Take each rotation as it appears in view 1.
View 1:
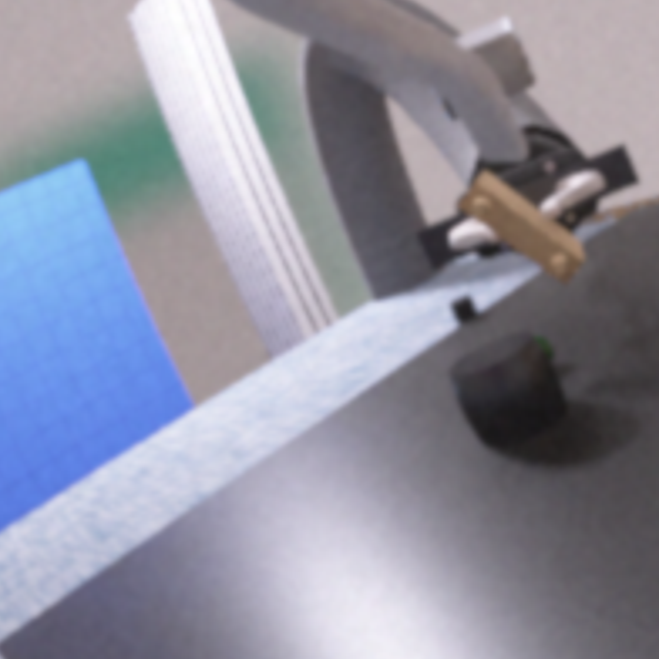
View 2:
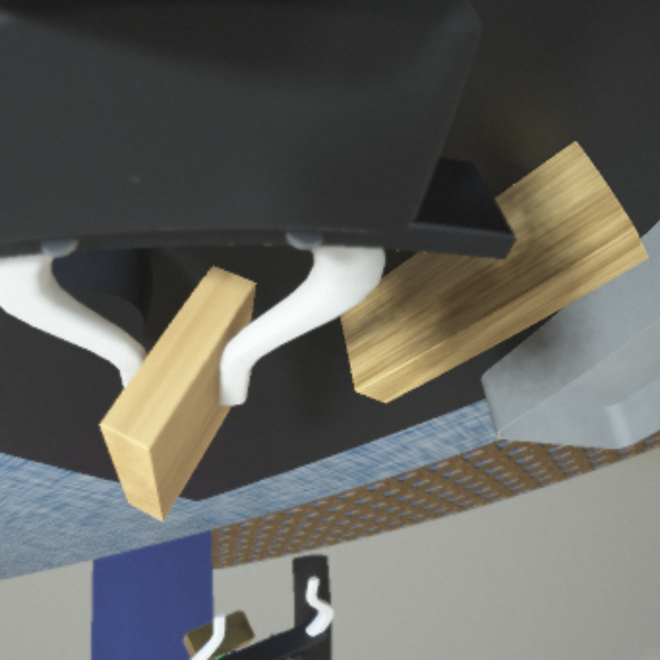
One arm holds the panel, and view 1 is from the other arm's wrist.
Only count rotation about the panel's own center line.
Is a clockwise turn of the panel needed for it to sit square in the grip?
Yes
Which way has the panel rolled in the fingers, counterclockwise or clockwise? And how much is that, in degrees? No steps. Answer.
Counterclockwise, 30 deg
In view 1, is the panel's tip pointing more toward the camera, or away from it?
Toward
